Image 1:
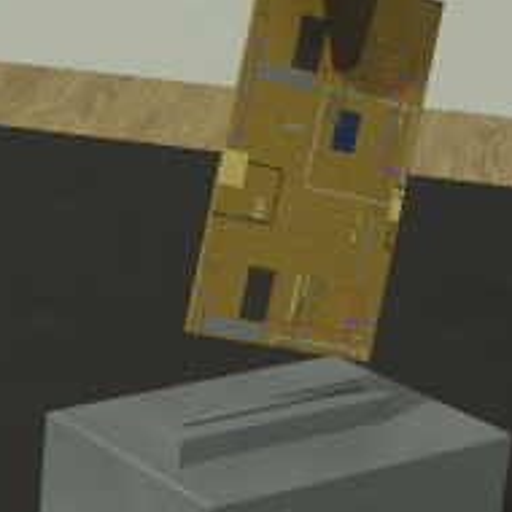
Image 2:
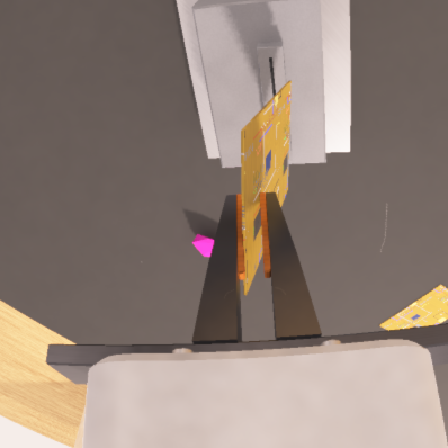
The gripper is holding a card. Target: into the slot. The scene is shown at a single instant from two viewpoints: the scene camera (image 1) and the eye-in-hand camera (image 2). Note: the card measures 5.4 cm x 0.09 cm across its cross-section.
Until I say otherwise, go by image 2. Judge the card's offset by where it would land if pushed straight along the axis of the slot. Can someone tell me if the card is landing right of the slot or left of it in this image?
It's landing right of it.
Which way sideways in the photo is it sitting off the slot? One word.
right
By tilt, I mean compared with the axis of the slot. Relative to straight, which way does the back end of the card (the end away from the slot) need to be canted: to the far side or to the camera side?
Far side
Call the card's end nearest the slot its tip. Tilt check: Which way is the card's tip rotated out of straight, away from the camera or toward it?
The tip is rotated 14° away from the camera.
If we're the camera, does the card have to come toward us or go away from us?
toward us
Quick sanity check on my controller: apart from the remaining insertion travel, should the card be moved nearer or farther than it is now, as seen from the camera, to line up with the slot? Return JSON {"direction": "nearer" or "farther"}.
{"direction": "nearer"}
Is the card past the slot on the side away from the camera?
Yes
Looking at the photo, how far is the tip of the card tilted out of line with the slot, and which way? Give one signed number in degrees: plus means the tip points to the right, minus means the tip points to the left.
9°
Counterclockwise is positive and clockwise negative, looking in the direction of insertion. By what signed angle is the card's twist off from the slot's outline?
-4°
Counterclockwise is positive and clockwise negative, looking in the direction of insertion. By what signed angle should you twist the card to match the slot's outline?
+4°
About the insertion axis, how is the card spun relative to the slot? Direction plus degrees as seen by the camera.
CW 4°
